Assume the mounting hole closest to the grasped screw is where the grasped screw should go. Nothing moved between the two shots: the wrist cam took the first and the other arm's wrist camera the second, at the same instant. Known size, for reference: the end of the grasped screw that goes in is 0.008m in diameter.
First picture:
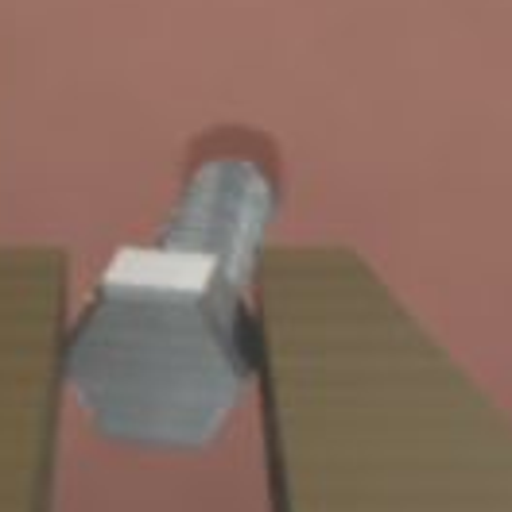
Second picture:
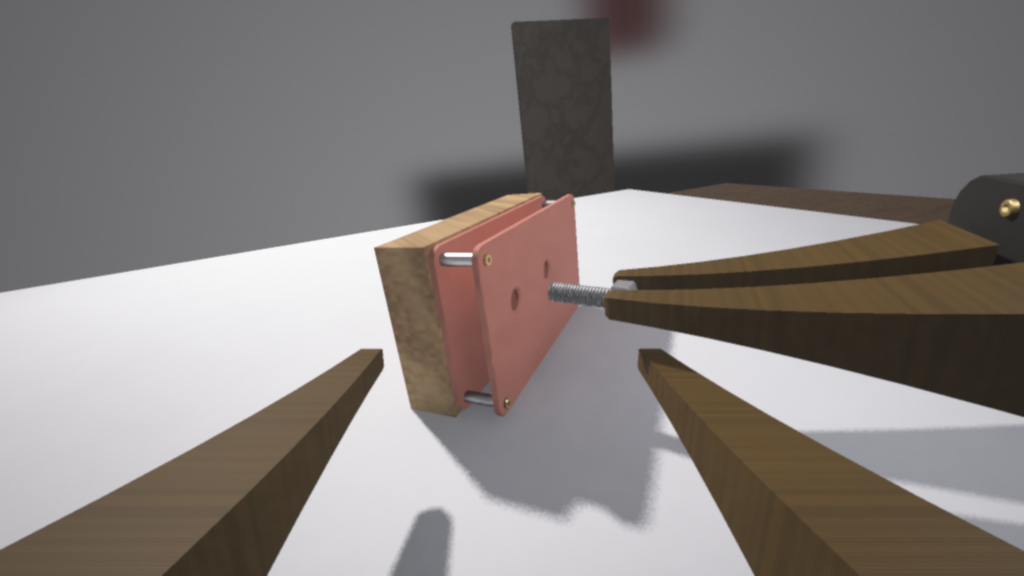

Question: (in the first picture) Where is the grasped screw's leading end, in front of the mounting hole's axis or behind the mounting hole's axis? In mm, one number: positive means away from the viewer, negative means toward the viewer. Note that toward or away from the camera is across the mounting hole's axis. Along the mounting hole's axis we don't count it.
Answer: -4.5
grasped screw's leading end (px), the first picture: (230, 197)
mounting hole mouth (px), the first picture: (231, 177)
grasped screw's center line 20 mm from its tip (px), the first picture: (185, 295)
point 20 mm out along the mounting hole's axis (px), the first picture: (231, 263)
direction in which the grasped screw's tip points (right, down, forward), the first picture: [0.21, -0.26, 0.94]
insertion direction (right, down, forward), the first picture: [0.04, -0.26, 0.97]
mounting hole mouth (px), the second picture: (516, 299)
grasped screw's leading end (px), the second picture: (552, 291)
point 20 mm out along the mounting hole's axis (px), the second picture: (562, 302)
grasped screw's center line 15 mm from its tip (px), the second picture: (587, 295)
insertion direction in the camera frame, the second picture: [-0.91, -0.03, 0.41]
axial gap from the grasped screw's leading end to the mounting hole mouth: 16.1 mm
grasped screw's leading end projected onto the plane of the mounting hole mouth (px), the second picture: (515, 289)
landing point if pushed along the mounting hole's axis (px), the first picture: (231, 133)

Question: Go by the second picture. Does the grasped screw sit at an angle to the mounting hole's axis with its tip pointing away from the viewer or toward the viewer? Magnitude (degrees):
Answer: 9° away

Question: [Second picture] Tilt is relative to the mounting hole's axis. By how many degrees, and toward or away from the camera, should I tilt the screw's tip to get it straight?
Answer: 9 degrees, toward the camera.

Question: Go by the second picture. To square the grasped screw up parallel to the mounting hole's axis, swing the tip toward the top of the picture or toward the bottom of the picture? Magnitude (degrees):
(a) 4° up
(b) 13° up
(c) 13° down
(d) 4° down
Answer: d

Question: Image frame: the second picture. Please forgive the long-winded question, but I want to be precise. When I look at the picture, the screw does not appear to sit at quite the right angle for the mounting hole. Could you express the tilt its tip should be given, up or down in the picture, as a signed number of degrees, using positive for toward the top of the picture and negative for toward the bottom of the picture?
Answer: -4°
